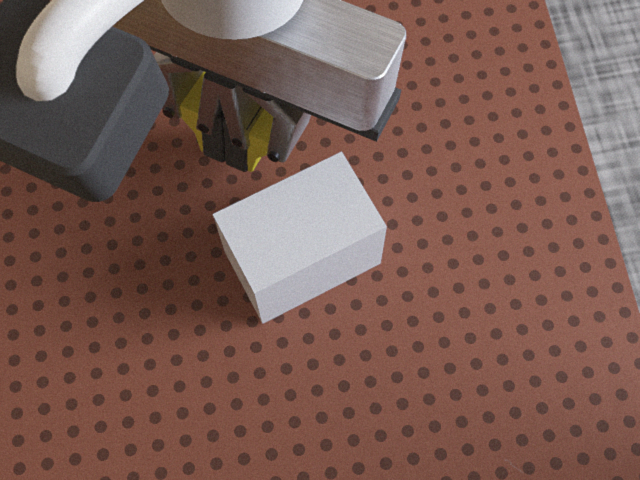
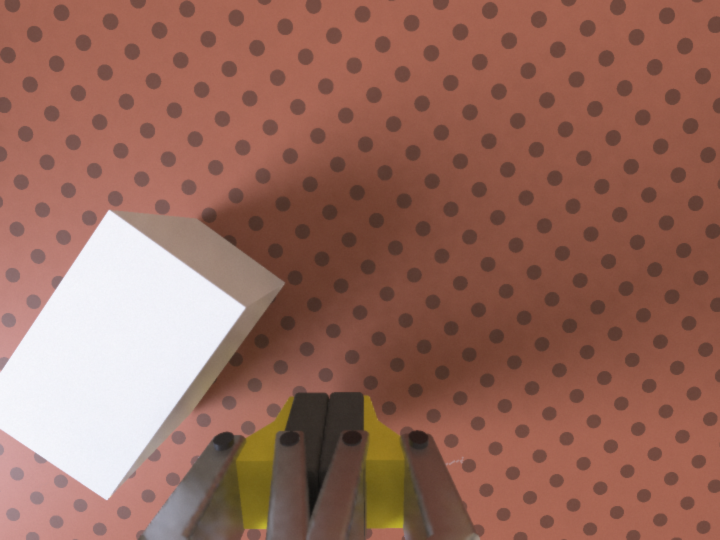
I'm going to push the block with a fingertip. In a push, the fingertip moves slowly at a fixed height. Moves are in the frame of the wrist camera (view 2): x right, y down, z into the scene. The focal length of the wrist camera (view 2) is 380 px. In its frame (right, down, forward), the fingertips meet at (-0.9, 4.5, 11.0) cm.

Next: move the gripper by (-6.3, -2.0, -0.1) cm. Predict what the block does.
It slides, and turns clockwise by about 55° (seen from above).
